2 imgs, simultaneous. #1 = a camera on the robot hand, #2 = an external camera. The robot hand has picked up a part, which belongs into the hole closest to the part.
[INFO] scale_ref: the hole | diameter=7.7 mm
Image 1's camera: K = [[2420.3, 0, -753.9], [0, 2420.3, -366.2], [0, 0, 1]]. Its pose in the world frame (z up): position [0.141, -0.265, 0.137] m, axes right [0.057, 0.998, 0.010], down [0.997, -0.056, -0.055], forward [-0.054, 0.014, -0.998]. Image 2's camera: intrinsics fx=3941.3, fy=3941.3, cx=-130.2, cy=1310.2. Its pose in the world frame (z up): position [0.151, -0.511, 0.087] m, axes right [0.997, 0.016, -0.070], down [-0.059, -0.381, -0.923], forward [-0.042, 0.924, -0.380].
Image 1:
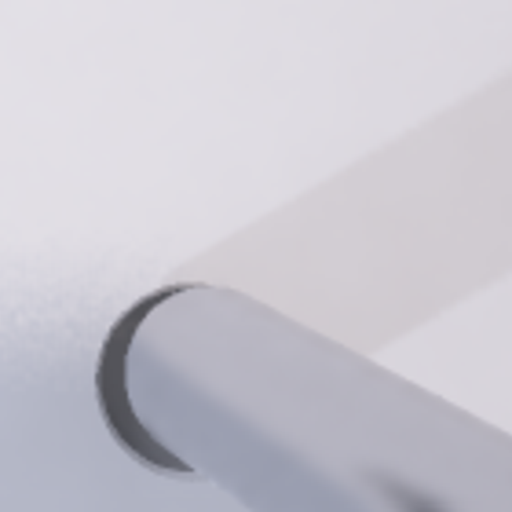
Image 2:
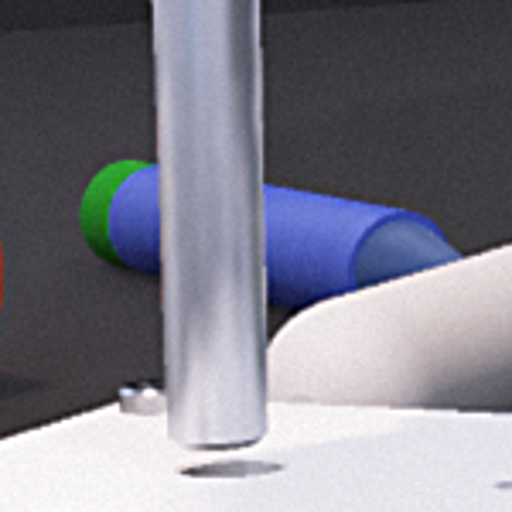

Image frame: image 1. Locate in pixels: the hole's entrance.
[193, 382]
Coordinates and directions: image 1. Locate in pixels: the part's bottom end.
[205, 370]
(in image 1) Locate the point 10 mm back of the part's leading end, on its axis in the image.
[313, 438]
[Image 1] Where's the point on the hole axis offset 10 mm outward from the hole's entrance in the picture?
[297, 448]
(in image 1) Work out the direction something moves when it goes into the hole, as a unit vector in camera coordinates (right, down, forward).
[-0.01, 0.05, 1.00]
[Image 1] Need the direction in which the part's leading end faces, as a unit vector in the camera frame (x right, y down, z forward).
[-0.01, 0.05, 1.00]
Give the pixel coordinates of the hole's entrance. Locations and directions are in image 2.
[231, 467]
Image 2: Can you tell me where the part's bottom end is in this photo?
[218, 444]
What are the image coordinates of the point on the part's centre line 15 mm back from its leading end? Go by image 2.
[212, 229]
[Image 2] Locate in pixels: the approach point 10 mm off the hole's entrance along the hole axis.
[226, 325]
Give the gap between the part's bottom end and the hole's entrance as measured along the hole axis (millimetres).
1.7
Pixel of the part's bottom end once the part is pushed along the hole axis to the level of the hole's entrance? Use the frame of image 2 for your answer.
[219, 468]
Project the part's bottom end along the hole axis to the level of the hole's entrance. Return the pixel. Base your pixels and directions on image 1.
[189, 360]
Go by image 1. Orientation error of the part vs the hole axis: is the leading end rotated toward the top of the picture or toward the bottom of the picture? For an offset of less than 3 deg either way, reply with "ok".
ok
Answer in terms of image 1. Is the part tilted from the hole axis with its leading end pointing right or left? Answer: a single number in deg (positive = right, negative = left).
0
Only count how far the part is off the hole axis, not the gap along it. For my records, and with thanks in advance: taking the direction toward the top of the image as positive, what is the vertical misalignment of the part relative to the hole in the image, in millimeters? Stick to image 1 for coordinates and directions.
+0.9 mm
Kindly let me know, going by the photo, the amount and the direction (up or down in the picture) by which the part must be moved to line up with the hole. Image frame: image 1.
Down, 0.9 mm
